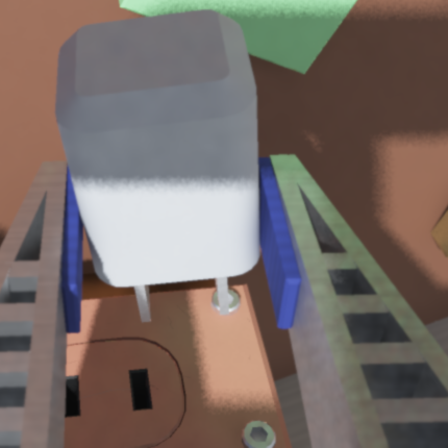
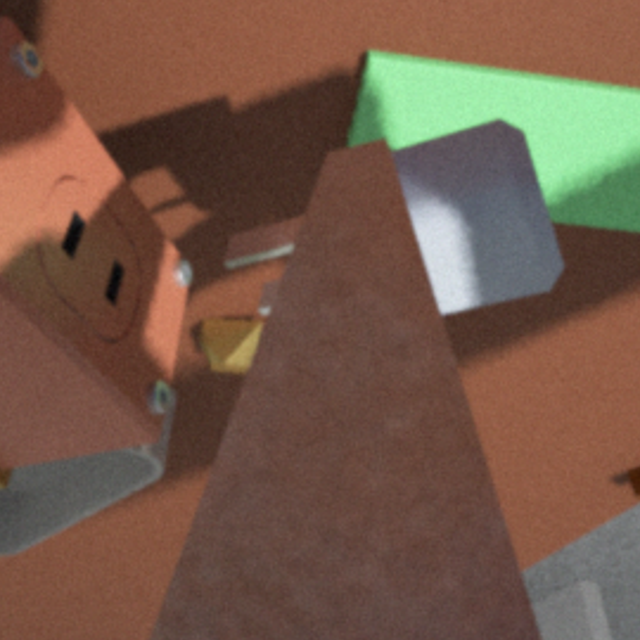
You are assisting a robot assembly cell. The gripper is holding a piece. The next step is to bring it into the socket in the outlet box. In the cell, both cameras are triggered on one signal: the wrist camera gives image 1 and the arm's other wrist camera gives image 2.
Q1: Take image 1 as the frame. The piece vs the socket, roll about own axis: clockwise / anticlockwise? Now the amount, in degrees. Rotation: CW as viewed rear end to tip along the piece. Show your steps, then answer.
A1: Across its tip, its midline runs from (141, 307) to (227, 299)
Matched to the socket, that would run from (141, 309) to (226, 296)
So it's rolled about 4° clockwise
Answer: clockwise, 4°
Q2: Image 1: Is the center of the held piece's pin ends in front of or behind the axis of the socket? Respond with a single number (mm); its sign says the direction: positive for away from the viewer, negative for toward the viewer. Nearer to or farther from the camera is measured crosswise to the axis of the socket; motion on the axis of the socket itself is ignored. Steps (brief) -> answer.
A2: Image 1: tip at (183, 303), socket at (105, 392)
Image 2: tip at (244, 276), socket at (95, 259)
Let g be the gap along the axis, d the offset away from image 1's camera, and s the offset to the right in image 1
s ≈ 14.1 mm
In image 1 it looks 12.6 mm out along the axis: 0.53 g + 0.84 d - 0.08 s = 12.6
In image 2 it looks 23.4 mm out along the axis: 0.85 g + 0.41 d + 0.32 s = 23.4
Solving: g = 20.6 mm, d = 3.3 mm
Answer: 3.3
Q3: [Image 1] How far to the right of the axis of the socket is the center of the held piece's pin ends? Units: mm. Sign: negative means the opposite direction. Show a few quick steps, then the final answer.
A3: Tip at (183, 303), socket at (105, 392)
Gap along the axis ≈ 20.6 mm
Pushed straight in, it lands at (182, 374)
Its miss has a component of 78.0 px to the right
Scale that way ≈ 5.54 px/mm
Offset = 78.0 / 5.54 = 14.1 mm
Answer: 14.1
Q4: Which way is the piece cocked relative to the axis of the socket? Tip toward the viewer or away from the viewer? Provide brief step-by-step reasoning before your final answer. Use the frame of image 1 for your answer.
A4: If it were straight, the piece would be seen about 38° from end-on
It's seen about 35° from end-on
Its rear end leans 38 - 35 = 3° toward the viewer, so its tip points away from the viewer
Answer: away
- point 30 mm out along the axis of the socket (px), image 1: (94, 284)
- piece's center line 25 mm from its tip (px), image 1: (169, 201)
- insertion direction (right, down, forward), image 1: [0.05, 0.77, 0.64]
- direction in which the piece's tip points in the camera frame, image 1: [0.15, 0.73, 0.67]
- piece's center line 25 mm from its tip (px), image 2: (378, 241)
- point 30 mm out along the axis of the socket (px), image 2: (264, 218)
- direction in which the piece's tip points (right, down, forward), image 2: [-0.92, 0.27, 0.29]
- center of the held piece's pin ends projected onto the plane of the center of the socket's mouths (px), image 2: (139, 300)
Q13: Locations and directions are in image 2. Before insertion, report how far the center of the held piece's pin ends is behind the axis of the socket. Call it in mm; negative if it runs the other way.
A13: 11.6
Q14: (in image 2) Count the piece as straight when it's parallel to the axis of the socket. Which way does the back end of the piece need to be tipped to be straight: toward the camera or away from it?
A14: The back end needs to be tipped away from the camera.
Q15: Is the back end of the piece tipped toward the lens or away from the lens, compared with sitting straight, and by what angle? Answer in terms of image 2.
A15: Toward the lens, 6°
